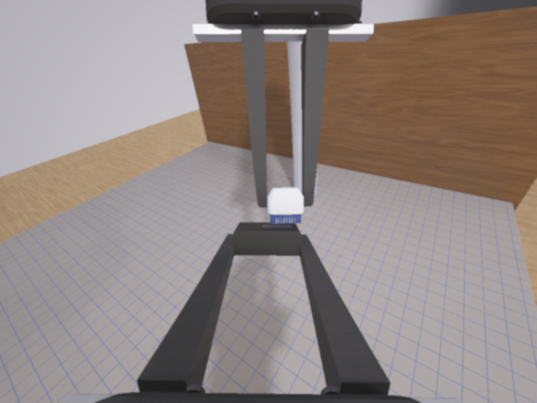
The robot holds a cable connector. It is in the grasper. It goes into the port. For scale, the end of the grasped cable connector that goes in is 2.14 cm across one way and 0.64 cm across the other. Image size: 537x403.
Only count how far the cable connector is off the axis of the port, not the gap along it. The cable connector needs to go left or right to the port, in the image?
Left
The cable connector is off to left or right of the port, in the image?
Right
